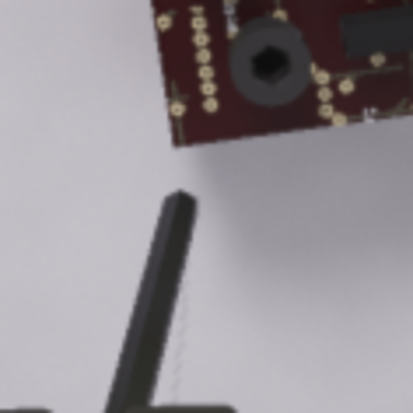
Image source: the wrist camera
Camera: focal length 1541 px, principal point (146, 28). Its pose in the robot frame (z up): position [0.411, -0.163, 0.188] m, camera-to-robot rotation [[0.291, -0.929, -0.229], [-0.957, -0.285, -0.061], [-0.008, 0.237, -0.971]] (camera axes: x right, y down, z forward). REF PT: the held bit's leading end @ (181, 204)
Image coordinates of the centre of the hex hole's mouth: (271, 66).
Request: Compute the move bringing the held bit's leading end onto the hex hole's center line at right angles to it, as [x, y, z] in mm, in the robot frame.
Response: [8.8, -8.0, 0.0]
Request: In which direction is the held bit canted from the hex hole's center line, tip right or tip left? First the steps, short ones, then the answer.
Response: Tip at (181, 204)
20 mm back along its center line: (147, 334)
If it were straight, that would be at (184, 289)
The difference has a component of 44.6 px left
At about 12.13 px/mm, that's 44.6 / 12.13 = 3.7 mm
Its rear end leans asin(3.7 / 20) = 11° that way, so its tip points right
So: Right
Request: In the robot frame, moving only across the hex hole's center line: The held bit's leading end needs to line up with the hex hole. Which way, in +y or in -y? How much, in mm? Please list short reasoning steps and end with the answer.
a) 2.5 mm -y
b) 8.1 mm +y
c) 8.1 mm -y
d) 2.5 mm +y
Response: Move right ≈ 11.1 mm, along [0.43, -0.90, 0.00]
Move away from the camera ≈ -4.5 mm, along [-0.90, -0.43, 0.00]
y: 11.1 × -0.9 + -4.5 × -0.43 = -8.1 mm
So: c
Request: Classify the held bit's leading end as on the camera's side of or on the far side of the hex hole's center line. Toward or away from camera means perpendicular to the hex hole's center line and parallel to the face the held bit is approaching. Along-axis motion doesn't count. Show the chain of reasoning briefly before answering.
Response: Tip at (181, 204), hex hole at (271, 66)
Gap along the axis ≈ 27.0 mm
Pushed straight in, it lands at (178, 119)
Its miss has a component of 39.0 px away from the camera
Scale that way ≈ 8.66 px/mm
Offset = 39.0 / 8.66 = 4.5 mm
So: Far side
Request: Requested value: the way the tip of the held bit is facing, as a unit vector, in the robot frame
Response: [0.25, -0.08, -0.96]
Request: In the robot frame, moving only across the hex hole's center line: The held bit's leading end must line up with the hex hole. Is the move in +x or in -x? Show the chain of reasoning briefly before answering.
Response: Move right ≈ 11.1 mm, along [0.43, -0.90, 0.00]
Move away from the camera ≈ -4.5 mm, along [-0.90, -0.43, 0.00]
x: 11.1 × 0.43 + -4.5 × -0.9 = 8.8 mm
So: +x
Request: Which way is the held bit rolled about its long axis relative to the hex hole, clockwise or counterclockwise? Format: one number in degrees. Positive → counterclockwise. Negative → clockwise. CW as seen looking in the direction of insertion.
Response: -7
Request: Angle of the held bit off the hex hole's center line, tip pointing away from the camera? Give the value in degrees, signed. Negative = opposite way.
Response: -11
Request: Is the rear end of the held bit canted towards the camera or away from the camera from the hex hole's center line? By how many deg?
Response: 11° away
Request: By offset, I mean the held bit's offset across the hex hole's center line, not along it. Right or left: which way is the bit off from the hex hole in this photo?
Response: It's off to the left.
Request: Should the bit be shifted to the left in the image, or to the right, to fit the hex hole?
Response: It should be shifted to the right.
